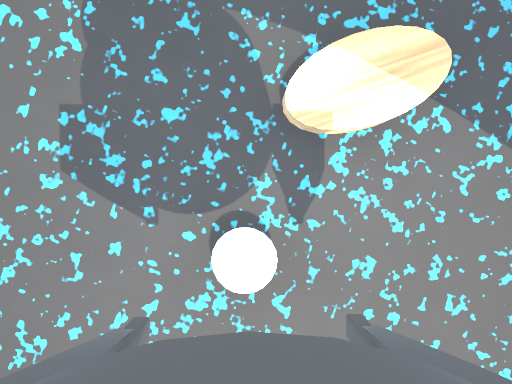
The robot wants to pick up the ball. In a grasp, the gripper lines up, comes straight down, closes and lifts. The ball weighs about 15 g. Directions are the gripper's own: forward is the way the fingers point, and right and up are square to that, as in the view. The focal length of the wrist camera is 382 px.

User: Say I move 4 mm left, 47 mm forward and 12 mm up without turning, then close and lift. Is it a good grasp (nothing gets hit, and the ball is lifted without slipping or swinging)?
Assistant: No

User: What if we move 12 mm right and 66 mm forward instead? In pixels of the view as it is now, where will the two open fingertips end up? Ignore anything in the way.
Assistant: [203, 282] and [337, 280]

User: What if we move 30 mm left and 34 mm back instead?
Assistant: [8, 375] and [269, 371]

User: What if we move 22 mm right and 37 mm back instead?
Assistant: [196, 378] and [459, 373]

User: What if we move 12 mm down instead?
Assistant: [150, 359] and [345, 356]

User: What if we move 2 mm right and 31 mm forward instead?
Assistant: [172, 302] and [333, 300]

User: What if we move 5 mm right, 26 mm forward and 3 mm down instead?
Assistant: [177, 312] and [343, 310]

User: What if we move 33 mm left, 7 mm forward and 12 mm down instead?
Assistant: [69, 353] and [258, 350]
